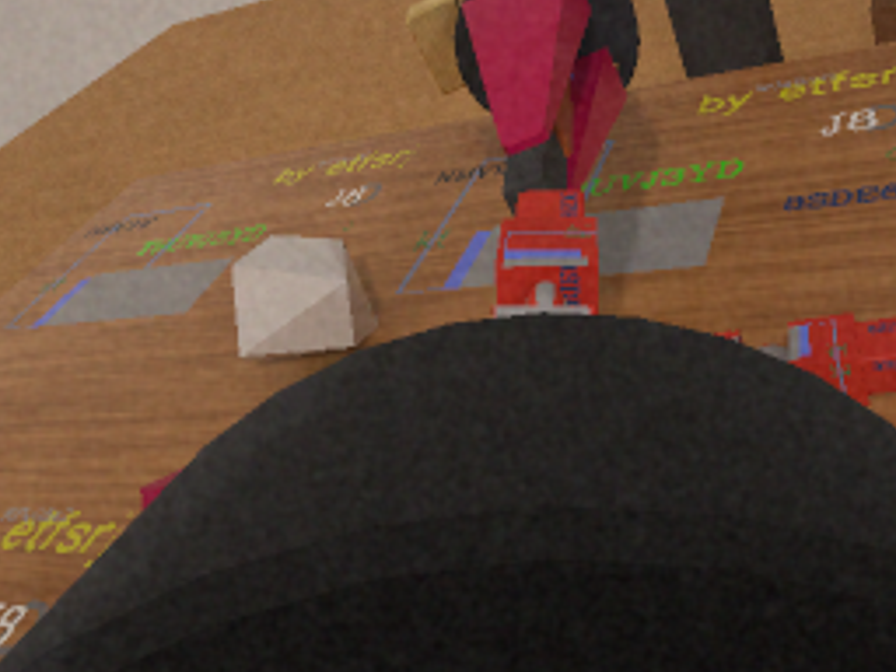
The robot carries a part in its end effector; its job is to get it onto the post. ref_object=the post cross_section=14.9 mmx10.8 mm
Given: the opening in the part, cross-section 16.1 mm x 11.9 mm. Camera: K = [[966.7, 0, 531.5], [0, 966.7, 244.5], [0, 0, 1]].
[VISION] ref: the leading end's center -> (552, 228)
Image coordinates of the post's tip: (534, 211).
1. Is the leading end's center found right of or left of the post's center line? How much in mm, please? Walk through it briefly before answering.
Leading end at (552, 228), post at (534, 211)
Gap along the axis ≈ 11.9 mm
Pushed straight on, it lands at (552, 206)
Its miss has a component of 18.1 px right
Scale that way ≈ 4.06 px/mm
Offset = 18.1 / 4.06 = 4.5 mm
So: 4.5 mm right
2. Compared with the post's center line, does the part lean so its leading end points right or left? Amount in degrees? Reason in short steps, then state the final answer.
Leading end at (552, 228)
30 mm back along its center line: (549, 295)
If it were straight, that would be at (550, 294)
The difference has a component of 1.3 px left
At about 4.82 px/mm, that's 1.3 / 4.82 = 0.3 mm
Its tail end leans asin(0.3 / 30) = 1° that way, so its leading end points right
So: 1° right
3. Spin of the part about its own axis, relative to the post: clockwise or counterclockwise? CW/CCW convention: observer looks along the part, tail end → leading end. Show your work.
Across its leading end, its midline runs from (519, 228) to (584, 227)
Matched to the post, that would run from (522, 239) to (582, 216)
So it's rolled about 22° clockwise
So: Clockwise
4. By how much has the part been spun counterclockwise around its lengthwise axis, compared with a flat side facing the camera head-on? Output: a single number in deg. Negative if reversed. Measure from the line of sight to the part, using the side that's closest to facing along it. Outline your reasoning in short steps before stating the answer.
Across its leading end, its midline runs from (519, 228) to (584, 227)
Square to the camera, that would run from (519, 226) to (584, 229)
So it's rolled about 4° counterclockwise
So: 4
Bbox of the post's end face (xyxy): [501, 177, 566, 243]
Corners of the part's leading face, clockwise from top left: (517, 191), (584, 190), (585, 264), (521, 264)
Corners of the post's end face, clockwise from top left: (501, 193), (542, 177), (566, 228), (526, 243)
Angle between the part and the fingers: 20°
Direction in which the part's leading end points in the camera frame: [0.04, -0.48, 0.88]
